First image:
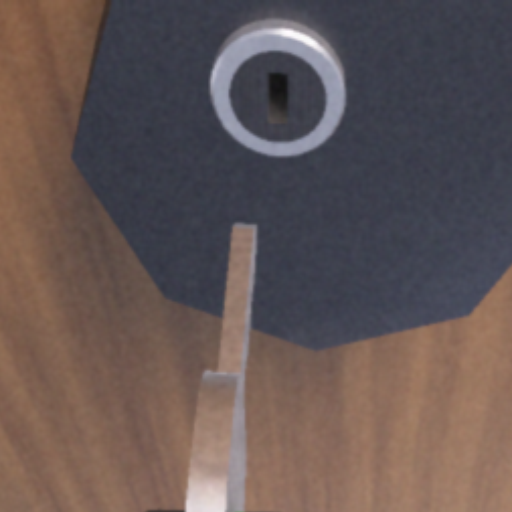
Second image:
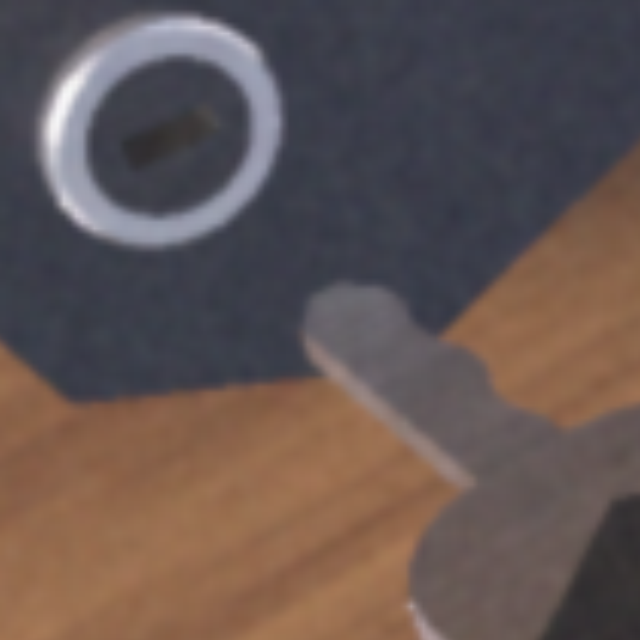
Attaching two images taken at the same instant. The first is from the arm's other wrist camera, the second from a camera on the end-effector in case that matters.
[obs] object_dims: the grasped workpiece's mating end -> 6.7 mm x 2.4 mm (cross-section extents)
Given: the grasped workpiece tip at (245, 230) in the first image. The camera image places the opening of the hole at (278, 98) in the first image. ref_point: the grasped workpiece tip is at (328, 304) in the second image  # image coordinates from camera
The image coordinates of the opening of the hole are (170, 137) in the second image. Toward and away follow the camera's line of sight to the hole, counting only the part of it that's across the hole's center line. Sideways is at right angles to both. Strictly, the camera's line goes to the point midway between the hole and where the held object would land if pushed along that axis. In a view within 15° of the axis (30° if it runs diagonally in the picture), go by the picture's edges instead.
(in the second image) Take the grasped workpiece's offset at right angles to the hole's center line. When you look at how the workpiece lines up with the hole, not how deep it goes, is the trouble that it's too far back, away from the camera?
Yes
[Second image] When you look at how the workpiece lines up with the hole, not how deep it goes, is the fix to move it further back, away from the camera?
No
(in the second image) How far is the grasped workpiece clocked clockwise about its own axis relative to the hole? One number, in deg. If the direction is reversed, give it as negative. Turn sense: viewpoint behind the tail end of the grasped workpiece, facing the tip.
0
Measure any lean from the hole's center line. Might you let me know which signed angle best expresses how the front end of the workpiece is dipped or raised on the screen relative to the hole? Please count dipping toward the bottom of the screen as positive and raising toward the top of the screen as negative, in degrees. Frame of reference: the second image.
+2°
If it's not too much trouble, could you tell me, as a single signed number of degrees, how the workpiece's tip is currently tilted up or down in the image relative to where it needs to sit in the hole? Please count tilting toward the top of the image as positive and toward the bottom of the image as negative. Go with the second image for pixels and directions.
-2°
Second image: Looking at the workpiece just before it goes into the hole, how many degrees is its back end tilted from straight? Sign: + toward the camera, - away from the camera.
-2°
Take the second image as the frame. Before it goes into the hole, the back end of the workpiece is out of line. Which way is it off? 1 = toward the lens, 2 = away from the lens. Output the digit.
2
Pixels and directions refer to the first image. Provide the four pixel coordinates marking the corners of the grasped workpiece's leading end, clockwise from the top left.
(235, 223), (255, 225), (256, 238), (236, 236)
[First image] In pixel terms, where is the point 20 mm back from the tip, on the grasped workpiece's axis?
(232, 367)
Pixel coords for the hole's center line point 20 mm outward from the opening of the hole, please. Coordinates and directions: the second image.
(286, 246)
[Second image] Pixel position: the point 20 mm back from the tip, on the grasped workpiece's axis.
(483, 432)
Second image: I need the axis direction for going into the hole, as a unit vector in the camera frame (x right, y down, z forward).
[-0.59, -0.41, 0.69]
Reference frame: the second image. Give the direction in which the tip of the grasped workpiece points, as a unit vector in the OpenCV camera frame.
[-0.63, -0.40, 0.66]
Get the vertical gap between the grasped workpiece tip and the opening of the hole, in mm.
24
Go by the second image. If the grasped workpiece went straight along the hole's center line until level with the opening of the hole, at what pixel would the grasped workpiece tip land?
(185, 168)
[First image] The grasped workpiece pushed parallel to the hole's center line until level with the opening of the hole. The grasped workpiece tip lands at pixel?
(256, 99)
